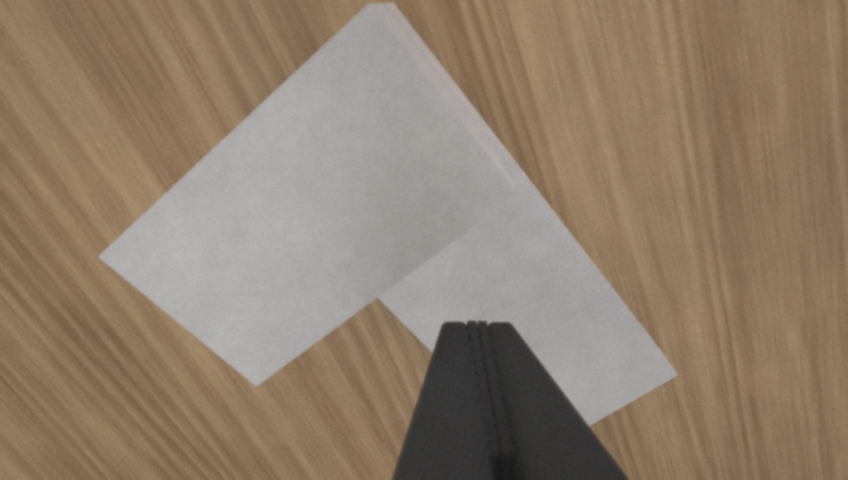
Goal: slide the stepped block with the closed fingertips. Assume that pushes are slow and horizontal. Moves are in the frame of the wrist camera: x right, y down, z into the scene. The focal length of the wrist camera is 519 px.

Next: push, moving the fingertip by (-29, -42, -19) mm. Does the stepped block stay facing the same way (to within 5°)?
Yes.
